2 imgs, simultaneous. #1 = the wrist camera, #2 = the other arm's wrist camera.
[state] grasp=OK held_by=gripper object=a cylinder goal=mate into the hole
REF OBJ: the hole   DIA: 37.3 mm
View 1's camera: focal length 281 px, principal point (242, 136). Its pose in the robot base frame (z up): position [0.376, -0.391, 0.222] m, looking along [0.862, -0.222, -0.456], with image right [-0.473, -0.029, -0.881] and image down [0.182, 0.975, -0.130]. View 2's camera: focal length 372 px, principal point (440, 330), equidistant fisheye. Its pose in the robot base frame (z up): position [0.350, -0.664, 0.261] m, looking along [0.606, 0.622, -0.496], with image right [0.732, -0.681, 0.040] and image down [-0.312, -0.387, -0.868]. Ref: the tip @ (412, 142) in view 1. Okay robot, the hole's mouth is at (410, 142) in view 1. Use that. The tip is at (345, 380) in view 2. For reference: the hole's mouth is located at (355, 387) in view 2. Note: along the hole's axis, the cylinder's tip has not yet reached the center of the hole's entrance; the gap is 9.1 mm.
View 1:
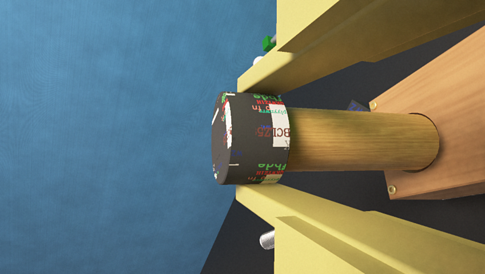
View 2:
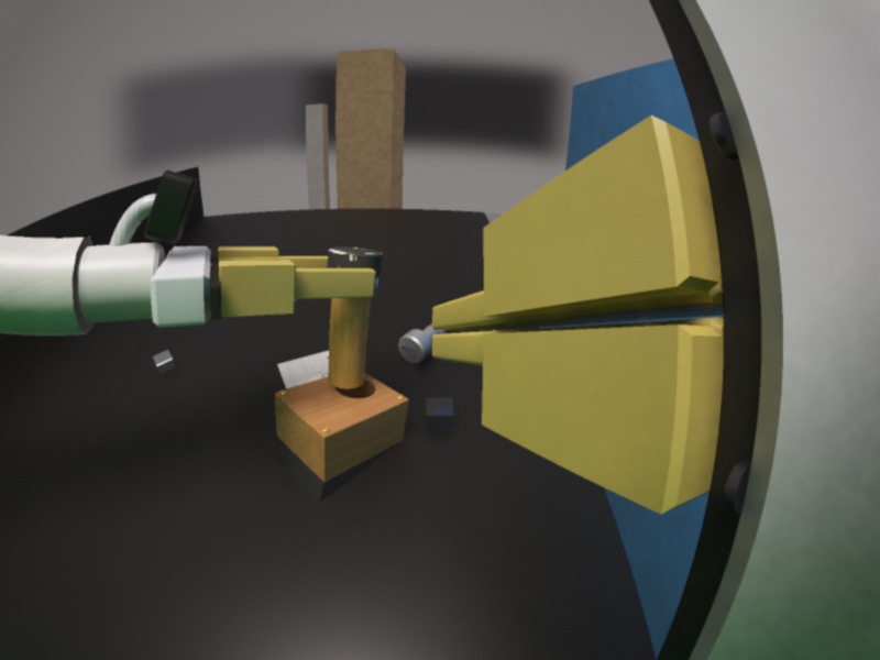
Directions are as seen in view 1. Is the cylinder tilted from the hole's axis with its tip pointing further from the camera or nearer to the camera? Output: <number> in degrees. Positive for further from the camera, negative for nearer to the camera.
1
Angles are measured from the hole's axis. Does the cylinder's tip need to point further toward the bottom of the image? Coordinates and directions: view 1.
Yes
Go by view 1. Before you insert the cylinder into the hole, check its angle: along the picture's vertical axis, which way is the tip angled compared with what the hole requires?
Up
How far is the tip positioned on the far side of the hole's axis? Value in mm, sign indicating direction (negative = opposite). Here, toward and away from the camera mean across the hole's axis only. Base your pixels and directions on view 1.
-9.8
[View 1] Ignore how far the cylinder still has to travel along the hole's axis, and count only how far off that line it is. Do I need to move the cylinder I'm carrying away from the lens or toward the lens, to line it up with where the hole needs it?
I need to move it away from the lens.
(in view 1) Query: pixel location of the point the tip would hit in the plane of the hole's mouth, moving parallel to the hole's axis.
(425, 142)
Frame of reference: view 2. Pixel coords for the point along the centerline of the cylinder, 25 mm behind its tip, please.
(347, 354)
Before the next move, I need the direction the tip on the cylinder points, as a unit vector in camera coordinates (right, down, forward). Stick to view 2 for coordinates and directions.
[-0.15, 0.94, 0.31]
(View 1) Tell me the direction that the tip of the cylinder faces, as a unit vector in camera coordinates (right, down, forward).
[0.96, 0.02, 0.28]
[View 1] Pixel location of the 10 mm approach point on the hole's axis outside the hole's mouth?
(397, 141)
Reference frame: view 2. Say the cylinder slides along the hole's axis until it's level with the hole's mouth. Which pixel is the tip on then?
(345, 388)
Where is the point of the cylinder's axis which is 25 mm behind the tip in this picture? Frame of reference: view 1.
(376, 141)
